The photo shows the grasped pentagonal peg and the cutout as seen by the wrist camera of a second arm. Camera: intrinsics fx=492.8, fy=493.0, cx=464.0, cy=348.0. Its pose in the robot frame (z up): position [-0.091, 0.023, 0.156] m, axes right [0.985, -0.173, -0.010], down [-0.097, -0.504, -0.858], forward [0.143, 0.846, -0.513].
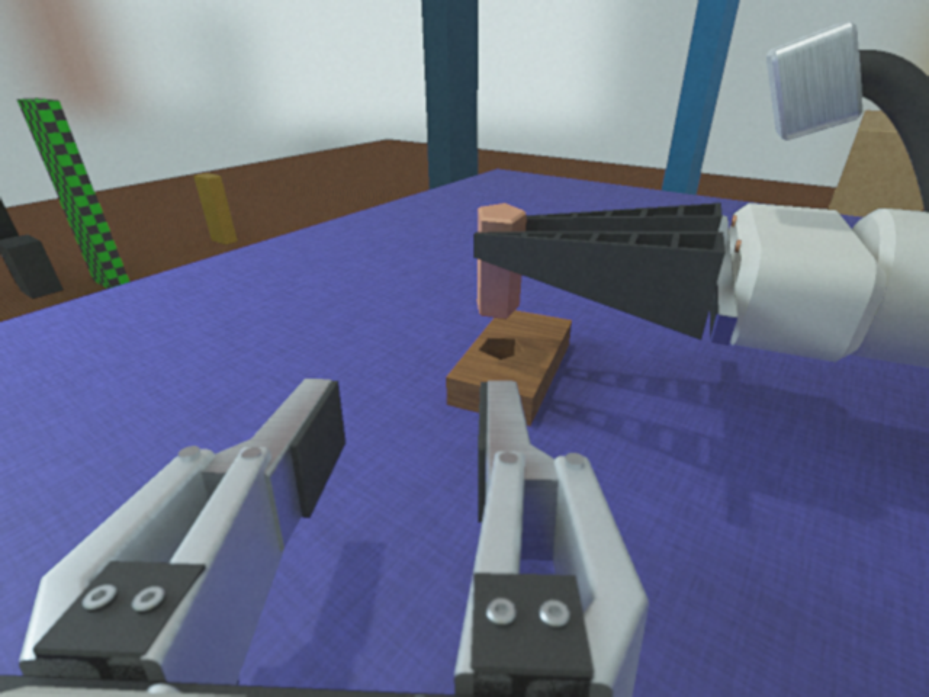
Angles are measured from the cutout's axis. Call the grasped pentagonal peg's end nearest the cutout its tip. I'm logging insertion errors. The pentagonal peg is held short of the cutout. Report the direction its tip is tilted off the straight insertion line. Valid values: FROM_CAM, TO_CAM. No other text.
FROM_CAM
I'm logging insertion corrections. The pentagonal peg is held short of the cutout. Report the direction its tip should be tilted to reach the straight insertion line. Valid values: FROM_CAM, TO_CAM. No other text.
TO_CAM
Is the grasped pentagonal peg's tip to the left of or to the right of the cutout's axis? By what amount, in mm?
Left, 3.1 mm
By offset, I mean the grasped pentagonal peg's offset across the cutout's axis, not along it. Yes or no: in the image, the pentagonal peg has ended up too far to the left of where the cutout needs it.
Yes
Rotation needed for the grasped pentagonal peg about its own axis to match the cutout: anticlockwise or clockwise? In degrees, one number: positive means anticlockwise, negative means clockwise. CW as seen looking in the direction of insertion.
-27
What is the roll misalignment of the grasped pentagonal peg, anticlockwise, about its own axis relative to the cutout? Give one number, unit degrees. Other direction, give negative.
27
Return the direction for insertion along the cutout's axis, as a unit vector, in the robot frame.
[0.00, 0.00, -1.00]
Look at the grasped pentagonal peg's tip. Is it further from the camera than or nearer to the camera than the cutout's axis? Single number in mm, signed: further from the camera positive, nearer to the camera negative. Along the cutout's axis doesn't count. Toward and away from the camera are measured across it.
1.0
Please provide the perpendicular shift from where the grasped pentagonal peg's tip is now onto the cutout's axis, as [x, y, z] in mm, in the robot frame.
[2.7, -1.8, 0.0]
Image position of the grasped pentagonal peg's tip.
x=496, y=309
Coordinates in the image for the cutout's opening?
x=501, y=347
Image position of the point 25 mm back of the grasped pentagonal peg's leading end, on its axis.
x=498, y=266
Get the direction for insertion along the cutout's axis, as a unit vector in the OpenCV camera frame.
[0.01, 0.86, 0.51]
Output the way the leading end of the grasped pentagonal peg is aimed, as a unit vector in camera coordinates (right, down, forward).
[0.01, 0.80, 0.60]
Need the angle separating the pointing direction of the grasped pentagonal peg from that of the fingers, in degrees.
88°
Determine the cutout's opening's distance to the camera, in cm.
27.1 cm
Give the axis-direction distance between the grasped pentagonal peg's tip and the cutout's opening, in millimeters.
22.7 mm
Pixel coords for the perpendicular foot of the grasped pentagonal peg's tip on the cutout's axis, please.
x=502, y=310
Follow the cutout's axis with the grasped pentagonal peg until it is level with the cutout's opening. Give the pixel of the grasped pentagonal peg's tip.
x=495, y=346
